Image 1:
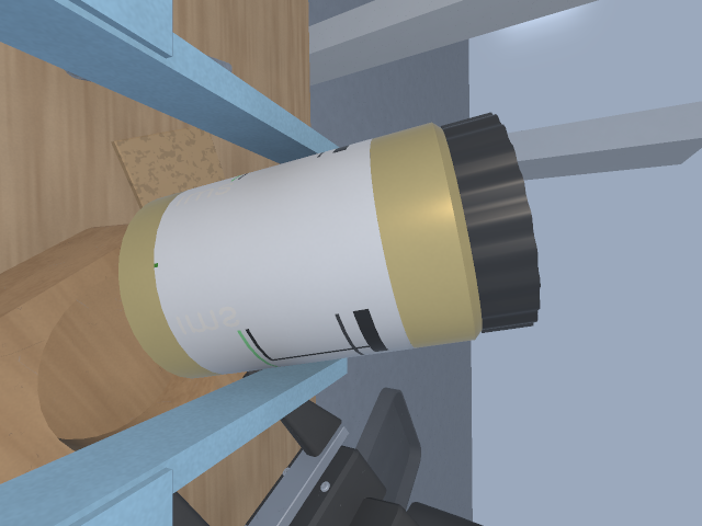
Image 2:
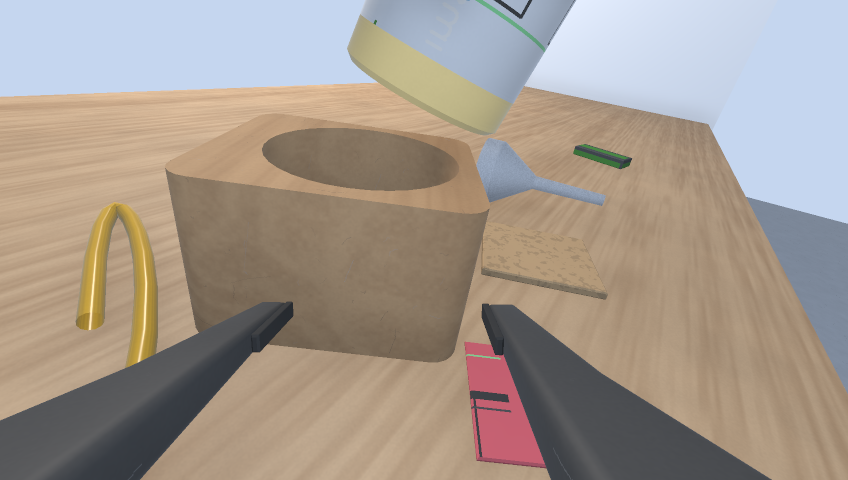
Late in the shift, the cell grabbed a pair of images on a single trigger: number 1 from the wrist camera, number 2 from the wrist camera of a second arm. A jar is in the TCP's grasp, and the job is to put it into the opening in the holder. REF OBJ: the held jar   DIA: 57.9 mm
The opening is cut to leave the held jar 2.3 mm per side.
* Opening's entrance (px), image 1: (149, 359)
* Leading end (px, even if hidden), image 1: (189, 286)
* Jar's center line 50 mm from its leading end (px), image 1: (335, 256)
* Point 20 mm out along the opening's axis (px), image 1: (187, 367)
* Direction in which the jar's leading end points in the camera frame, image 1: [-0.95, 0.19, 0.24]
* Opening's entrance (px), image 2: (365, 153)
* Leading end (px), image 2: (422, 95)
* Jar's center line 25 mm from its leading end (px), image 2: (458, 23)
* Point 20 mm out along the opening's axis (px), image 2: (369, 88)
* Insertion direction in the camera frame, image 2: [-0.14, 0.87, 0.48]
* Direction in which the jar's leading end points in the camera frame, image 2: [-0.46, 0.78, 0.42]
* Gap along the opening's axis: 17.6 mm
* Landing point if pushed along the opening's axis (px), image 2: (415, 144)
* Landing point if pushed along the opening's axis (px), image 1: (157, 284)
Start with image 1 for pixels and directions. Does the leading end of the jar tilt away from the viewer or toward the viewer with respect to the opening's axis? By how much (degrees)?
Toward, 13.2°
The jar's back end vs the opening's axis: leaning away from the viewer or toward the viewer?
Away
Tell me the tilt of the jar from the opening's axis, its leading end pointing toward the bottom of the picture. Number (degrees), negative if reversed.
+14.7
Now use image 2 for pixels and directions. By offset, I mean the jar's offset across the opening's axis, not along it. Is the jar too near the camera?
No
